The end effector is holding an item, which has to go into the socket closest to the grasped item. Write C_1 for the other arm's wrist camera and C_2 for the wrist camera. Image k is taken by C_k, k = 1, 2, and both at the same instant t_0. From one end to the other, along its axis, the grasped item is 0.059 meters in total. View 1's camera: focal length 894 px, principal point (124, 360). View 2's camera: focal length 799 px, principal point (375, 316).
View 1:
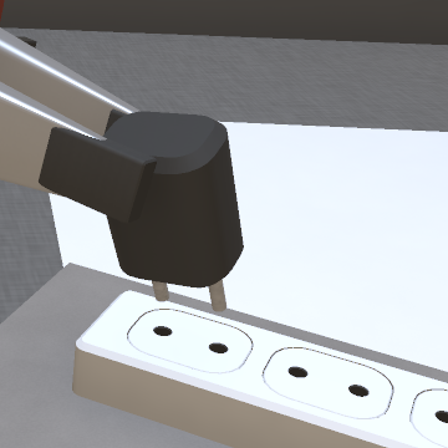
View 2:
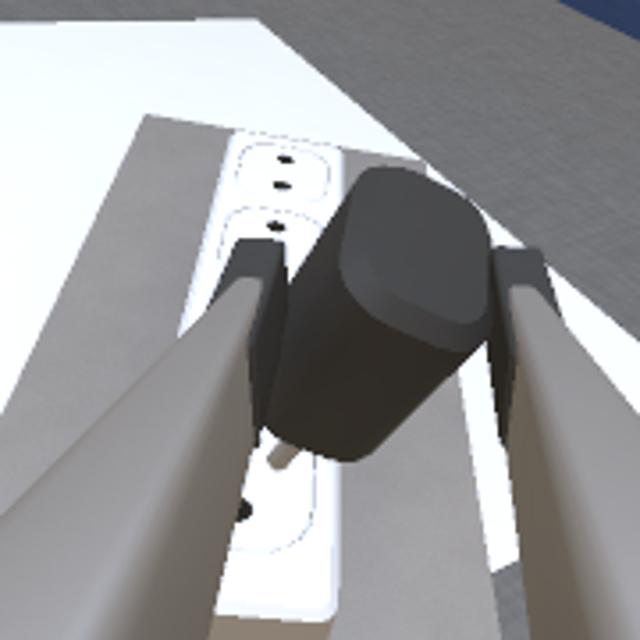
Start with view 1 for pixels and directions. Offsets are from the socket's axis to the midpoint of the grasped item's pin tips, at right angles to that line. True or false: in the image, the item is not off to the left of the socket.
False
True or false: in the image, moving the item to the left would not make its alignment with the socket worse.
False
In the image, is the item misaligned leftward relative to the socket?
Yes
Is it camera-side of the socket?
Yes.
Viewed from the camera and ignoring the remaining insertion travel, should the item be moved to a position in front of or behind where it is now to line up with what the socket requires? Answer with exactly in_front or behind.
behind
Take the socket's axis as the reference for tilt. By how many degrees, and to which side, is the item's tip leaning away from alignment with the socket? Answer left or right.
15 degrees, right
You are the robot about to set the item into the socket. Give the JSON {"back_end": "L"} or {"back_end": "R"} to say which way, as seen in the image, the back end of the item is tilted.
{"back_end": "L"}
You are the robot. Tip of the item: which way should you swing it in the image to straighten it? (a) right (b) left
b
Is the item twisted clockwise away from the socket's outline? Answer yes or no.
Yes
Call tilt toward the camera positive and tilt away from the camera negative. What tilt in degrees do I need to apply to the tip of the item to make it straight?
+13°
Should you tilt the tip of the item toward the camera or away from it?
toward
